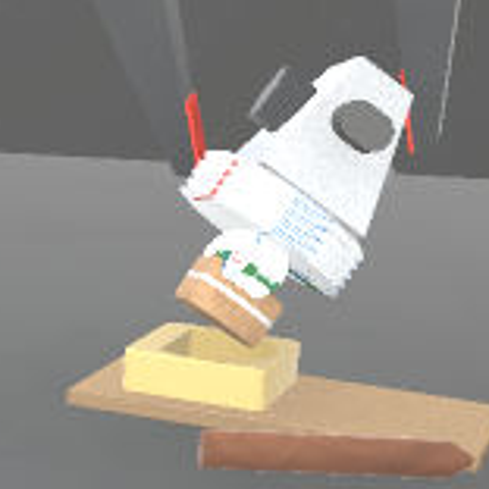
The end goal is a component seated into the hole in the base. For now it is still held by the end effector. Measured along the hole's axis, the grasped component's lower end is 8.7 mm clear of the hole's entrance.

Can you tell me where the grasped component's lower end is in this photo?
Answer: [206, 316]
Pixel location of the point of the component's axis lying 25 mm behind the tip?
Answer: [267, 229]
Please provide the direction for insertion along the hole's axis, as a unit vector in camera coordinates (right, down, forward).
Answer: [-0.07, 0.94, 0.34]
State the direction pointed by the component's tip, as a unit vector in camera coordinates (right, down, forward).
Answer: [-0.57, 0.82, 0.07]
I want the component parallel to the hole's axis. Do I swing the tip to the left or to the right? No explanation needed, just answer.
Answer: Right
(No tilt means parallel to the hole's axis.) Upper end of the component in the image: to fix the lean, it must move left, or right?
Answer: left
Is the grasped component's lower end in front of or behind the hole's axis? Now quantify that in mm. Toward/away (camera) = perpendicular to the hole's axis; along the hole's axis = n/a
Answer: Hard to tell from this view: probably between 17.0 mm in front and 2.0 mm in front. A closer look or another angle would help.
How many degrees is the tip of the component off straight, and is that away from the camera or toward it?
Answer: 16.8°, toward the camera
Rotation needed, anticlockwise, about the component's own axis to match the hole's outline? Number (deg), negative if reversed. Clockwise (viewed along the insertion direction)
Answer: -23.0
